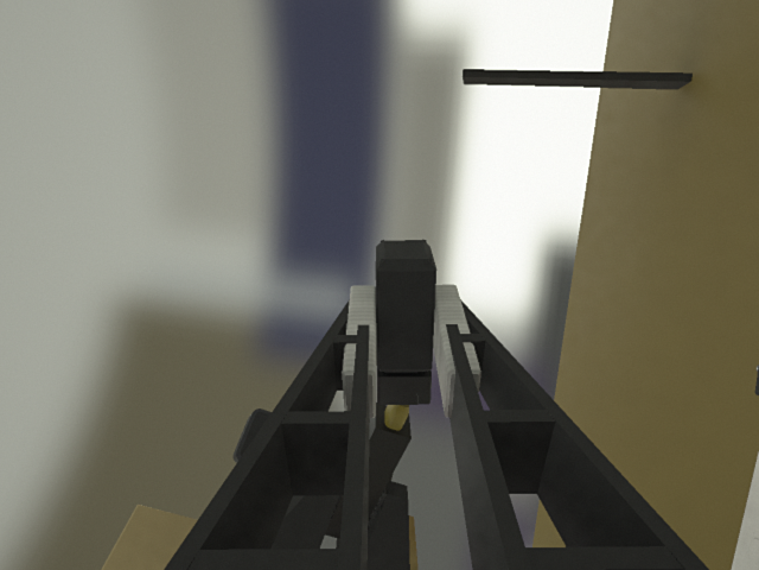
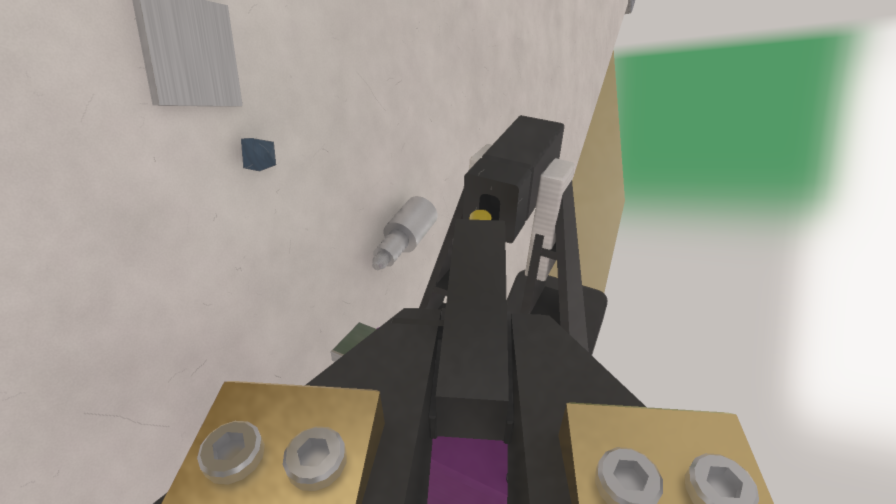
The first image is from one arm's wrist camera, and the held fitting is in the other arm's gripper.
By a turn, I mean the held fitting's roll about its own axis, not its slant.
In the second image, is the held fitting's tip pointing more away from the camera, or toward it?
Away
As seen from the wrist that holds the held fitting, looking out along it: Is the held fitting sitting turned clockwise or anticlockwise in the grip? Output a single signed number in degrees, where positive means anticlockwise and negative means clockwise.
0
